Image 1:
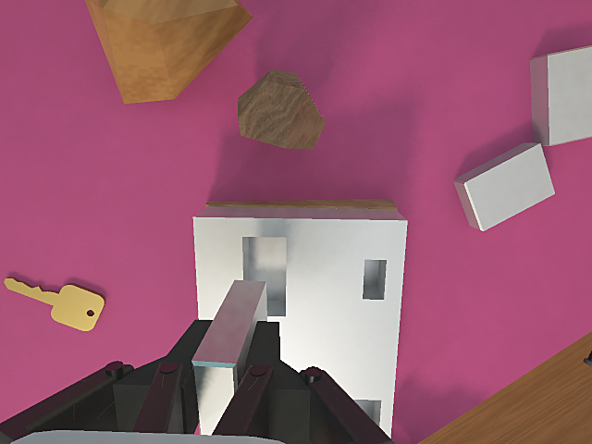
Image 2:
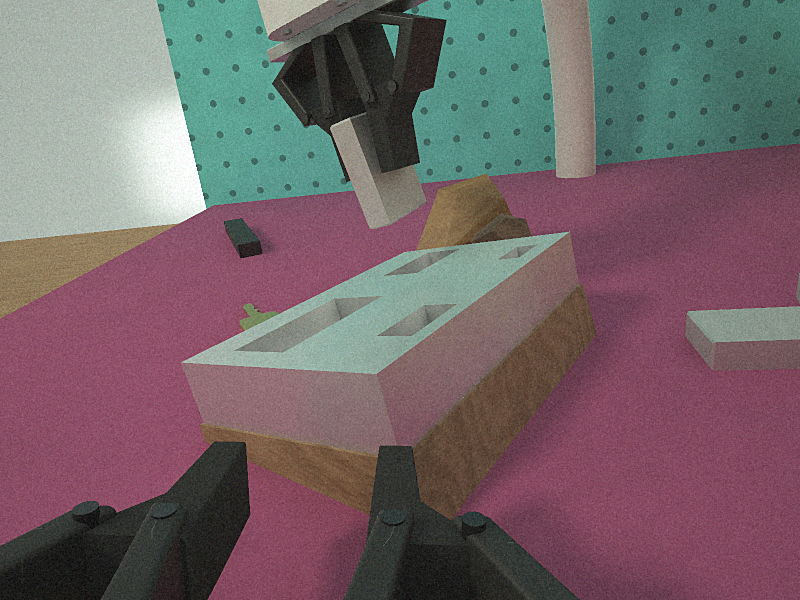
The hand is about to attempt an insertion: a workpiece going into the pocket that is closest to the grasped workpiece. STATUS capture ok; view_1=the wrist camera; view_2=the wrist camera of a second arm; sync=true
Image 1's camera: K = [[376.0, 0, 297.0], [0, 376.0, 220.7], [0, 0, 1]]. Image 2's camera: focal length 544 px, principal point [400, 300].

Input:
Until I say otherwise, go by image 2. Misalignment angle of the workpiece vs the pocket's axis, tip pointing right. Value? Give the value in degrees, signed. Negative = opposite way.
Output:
6
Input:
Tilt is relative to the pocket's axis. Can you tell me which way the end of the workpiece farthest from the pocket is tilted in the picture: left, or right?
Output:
Left
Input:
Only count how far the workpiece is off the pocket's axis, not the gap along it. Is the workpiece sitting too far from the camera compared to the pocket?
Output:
No
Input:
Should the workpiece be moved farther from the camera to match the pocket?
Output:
Yes
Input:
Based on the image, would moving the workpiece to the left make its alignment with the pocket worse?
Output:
Yes
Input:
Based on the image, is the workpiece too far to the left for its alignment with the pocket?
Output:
Yes
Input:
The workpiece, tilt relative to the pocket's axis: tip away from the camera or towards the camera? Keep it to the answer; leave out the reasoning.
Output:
away
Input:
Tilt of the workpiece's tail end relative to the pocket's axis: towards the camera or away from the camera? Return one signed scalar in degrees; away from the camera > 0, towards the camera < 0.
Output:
-3
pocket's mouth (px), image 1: [264, 277]
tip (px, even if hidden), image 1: [252, 314]
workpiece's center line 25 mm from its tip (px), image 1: [237, 353]
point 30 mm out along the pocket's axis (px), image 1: [255, 305]
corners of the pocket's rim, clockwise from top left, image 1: [242, 236], [286, 237], [285, 316], [244, 315]
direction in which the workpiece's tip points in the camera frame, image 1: [0.09, -0.33, 0.94]
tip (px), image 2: [399, 216]
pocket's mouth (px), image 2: [422, 262]
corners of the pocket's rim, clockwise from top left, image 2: [383, 276], [427, 252], [459, 248], [416, 273]
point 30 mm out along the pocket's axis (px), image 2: [408, 204]
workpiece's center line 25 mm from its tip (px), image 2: [381, 167]
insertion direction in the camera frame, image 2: [0.25, 0.94, 0.25]
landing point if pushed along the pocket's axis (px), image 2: [412, 266]
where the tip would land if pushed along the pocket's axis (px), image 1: [260, 289]
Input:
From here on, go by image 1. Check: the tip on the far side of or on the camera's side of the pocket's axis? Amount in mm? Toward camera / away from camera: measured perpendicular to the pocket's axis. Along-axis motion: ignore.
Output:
7 mm to the far side
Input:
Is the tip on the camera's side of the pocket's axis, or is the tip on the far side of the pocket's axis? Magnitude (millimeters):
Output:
7 mm to the far side
